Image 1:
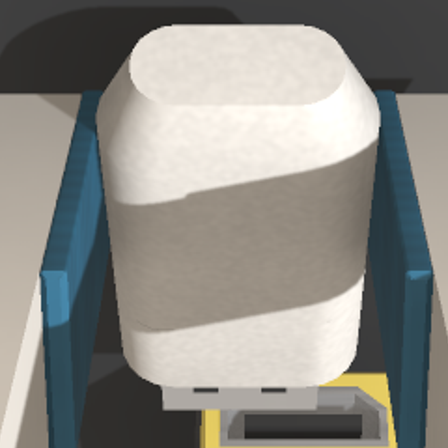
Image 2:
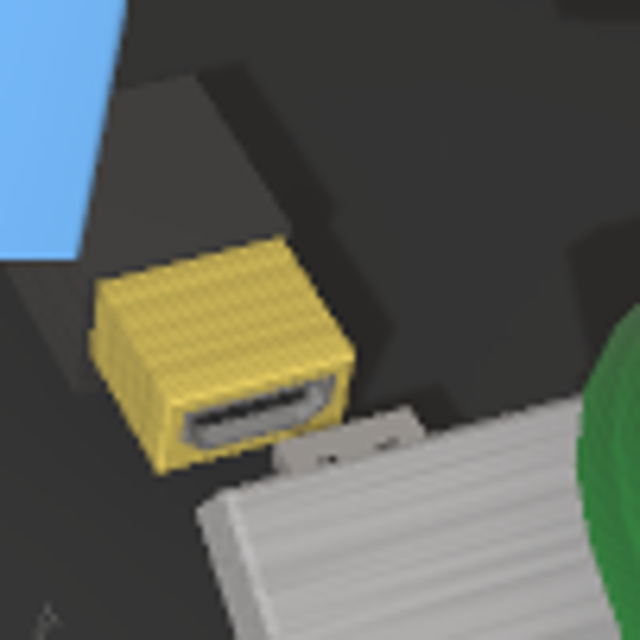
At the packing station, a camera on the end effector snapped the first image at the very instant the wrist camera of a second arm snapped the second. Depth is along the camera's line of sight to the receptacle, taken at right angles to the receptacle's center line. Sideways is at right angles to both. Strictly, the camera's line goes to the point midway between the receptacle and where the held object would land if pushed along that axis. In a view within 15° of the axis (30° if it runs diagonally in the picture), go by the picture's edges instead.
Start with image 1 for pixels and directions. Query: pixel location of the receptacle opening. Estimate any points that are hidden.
(303, 416)
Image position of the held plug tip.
(240, 389)
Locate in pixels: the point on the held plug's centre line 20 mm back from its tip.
(239, 273)
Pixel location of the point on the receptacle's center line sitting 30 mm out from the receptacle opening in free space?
(313, 242)
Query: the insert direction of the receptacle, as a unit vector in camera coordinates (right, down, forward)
[0.00, 0.57, 0.82]
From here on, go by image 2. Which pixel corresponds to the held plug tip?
(338, 439)
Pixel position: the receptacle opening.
(257, 415)
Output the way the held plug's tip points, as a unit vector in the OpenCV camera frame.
[-0.33, -0.69, 0.64]
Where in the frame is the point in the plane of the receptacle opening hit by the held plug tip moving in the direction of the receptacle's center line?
(314, 401)
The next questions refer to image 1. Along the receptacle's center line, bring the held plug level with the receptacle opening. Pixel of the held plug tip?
(240, 415)
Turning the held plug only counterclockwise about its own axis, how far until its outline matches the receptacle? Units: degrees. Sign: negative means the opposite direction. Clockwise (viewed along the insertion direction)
0
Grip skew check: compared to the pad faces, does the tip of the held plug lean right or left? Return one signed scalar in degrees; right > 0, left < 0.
0
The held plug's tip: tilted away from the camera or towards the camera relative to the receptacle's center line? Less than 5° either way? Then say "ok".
ok
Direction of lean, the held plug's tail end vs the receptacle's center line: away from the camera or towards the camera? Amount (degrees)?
0°
